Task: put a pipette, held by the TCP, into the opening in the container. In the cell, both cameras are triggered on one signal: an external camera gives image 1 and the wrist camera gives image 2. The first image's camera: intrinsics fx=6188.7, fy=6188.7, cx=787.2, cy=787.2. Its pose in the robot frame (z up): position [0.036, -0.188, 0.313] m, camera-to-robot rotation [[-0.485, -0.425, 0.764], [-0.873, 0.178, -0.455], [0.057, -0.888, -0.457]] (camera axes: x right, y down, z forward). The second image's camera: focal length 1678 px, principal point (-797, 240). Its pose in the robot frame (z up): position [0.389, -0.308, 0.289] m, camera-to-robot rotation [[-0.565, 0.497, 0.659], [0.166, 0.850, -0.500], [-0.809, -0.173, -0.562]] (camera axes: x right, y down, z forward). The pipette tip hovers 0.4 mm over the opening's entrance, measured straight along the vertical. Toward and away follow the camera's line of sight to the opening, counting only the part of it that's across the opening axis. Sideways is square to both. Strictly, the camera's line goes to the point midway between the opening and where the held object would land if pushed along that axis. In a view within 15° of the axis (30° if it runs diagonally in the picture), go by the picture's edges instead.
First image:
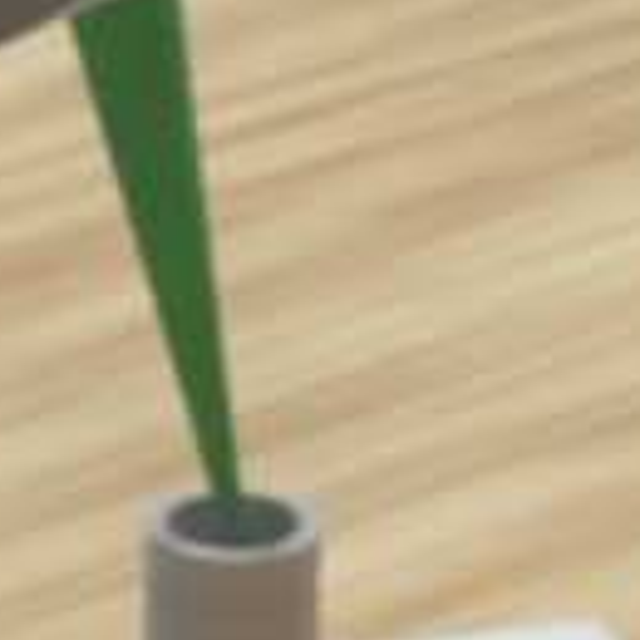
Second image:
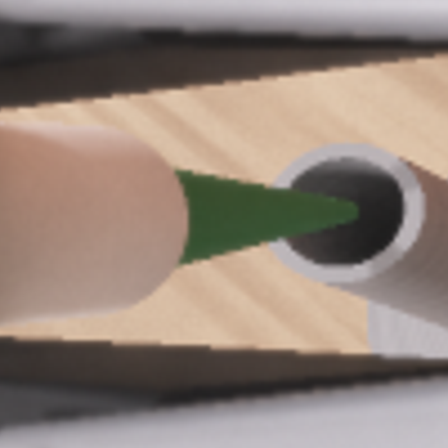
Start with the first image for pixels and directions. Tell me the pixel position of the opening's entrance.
(233, 521)
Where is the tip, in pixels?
(232, 520)
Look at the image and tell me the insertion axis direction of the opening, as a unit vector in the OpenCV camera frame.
[-0.06, 0.89, 0.46]
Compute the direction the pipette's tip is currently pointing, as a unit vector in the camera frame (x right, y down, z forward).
[0.14, 0.86, 0.50]
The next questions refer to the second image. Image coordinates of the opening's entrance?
(340, 212)
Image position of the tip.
(347, 211)
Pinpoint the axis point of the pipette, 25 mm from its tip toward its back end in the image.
(241, 215)
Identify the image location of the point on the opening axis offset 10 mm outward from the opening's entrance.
(294, 192)
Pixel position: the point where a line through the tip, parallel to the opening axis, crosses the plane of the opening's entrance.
(348, 211)
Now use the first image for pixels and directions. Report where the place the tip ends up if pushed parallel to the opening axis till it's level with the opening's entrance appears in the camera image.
(232, 525)
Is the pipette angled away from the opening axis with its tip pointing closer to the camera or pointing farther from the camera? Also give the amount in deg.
2° farther
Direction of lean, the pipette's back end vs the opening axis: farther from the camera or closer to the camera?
Closer
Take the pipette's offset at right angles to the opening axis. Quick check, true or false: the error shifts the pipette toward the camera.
True
